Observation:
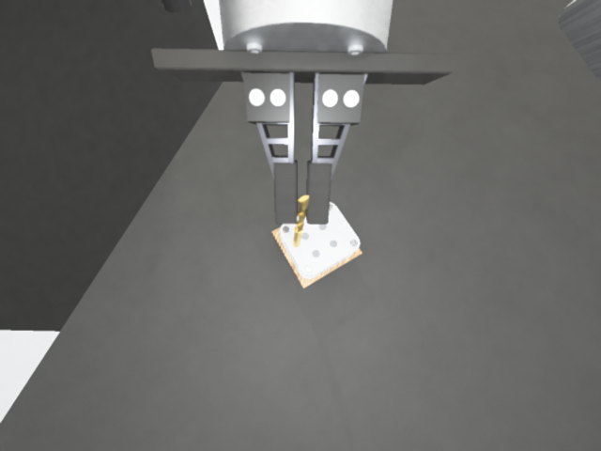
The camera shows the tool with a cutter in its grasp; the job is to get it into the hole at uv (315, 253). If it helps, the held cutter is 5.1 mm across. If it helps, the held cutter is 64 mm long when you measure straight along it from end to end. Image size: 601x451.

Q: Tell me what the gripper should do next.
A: Swing the cutter's tail end 3.2° toward the camera, pivoting on its leading end. Shift the cutter 15.0 mm right and 3.4 mm toward the camera. Then guide it straight in.
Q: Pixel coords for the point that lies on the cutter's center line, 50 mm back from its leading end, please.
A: (301, 212)
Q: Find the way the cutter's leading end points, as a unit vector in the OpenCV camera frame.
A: [-0.07, 0.40, 0.91]
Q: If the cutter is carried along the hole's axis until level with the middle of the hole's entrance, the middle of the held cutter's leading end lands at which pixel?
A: (296, 244)
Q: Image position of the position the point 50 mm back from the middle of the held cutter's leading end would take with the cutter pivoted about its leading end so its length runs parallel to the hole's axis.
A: (297, 216)
